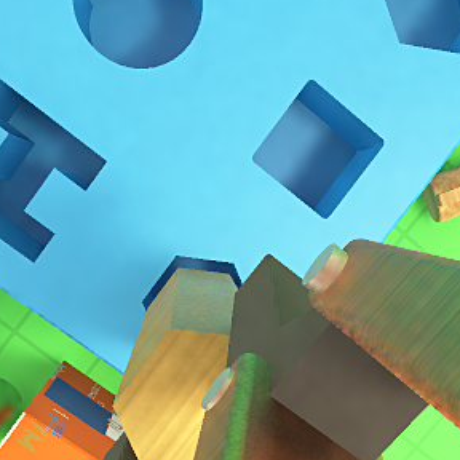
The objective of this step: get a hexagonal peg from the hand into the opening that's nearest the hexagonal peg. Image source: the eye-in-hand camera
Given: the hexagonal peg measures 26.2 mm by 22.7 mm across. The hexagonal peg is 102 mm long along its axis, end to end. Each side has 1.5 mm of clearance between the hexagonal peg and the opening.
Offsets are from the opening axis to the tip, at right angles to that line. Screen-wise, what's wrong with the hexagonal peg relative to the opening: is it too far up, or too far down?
It's too far down on the screen.
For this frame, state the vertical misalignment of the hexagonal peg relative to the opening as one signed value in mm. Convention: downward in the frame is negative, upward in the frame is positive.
-1.3 mm
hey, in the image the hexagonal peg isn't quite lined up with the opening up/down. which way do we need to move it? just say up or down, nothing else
up
